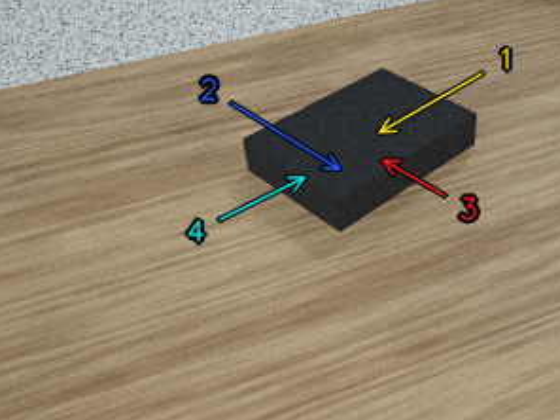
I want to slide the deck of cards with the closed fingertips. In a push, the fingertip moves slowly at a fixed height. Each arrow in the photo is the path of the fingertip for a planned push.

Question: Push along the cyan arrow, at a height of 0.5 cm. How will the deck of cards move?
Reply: It slides along with almost no turn.
